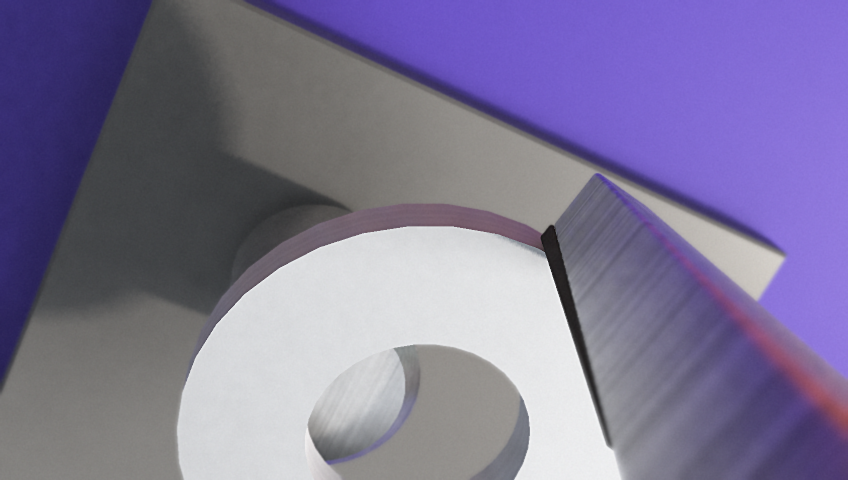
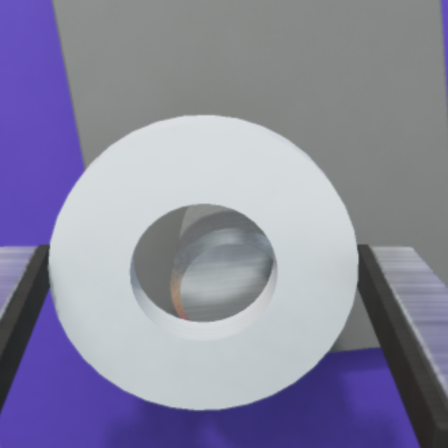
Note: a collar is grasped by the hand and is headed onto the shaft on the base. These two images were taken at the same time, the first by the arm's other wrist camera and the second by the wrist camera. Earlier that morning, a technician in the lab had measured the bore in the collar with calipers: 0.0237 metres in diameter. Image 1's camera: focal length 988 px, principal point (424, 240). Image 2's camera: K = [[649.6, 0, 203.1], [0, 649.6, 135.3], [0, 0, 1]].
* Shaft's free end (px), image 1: (321, 390)
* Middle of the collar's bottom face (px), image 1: (413, 409)
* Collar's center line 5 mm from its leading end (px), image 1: (417, 436)
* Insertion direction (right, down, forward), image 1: [-0.13, -0.38, 0.92]
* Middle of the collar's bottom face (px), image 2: (203, 258)
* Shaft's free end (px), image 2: (233, 293)
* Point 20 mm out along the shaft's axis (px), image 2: (234, 356)
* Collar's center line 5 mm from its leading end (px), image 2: (203, 271)
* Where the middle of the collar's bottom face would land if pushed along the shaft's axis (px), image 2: (204, 248)
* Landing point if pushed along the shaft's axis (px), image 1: (409, 388)

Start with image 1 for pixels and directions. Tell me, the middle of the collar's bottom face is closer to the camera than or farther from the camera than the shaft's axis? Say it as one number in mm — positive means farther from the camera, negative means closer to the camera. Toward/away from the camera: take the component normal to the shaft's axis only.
+1.6

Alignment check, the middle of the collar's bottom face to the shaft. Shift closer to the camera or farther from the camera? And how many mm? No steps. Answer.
Closer, 1.6 mm

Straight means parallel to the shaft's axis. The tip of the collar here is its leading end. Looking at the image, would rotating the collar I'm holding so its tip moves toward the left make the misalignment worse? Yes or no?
No

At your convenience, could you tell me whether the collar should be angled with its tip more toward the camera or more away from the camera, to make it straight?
Away

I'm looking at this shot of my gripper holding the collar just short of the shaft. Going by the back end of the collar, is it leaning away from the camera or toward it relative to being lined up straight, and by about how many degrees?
Away from the camera, 2°

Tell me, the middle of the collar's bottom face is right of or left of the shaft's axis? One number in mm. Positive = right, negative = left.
+9.9

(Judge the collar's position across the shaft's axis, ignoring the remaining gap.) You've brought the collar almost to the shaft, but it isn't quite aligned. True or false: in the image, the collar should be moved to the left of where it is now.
True

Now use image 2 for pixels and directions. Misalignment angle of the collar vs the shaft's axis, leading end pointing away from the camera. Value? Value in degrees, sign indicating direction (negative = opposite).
0
